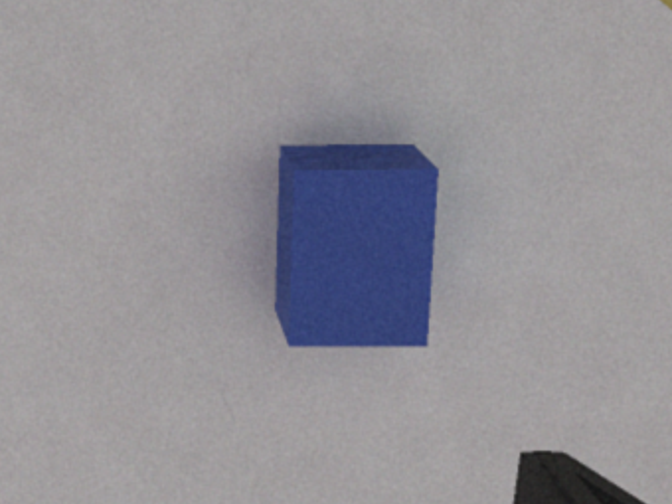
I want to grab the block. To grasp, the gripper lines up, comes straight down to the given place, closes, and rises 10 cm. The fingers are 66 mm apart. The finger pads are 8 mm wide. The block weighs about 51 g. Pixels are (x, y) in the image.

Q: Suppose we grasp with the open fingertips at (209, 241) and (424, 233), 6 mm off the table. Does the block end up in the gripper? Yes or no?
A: Yes
